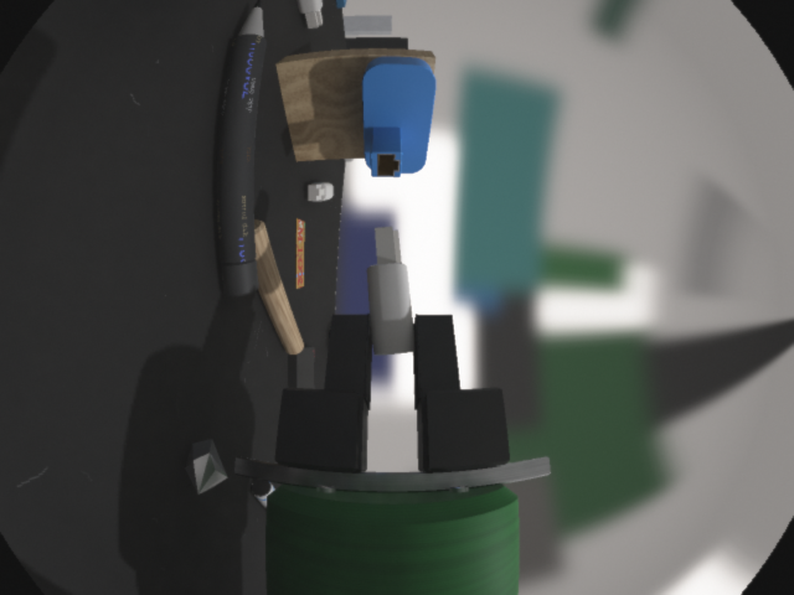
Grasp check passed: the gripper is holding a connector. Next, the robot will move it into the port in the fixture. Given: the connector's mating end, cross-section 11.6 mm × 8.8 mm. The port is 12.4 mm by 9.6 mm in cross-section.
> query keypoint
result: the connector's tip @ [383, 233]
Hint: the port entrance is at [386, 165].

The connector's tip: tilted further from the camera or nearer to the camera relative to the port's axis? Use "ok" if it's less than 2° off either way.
nearer
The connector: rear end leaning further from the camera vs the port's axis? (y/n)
yes
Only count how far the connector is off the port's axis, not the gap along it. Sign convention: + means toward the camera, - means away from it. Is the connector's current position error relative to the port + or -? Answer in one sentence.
The error is -.
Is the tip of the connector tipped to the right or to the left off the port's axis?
left
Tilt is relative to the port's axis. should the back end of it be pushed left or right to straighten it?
left
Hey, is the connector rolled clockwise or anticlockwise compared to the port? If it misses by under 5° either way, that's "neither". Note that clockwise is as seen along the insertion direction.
neither
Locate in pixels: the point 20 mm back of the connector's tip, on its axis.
[388, 282]
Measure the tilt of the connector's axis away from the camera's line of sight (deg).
63
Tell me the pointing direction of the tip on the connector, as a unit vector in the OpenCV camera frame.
[-0.09, -0.97, 0.22]
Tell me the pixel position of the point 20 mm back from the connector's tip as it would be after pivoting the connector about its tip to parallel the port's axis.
[382, 276]
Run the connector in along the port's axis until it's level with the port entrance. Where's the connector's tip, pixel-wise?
[385, 171]
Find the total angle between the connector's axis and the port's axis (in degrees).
16
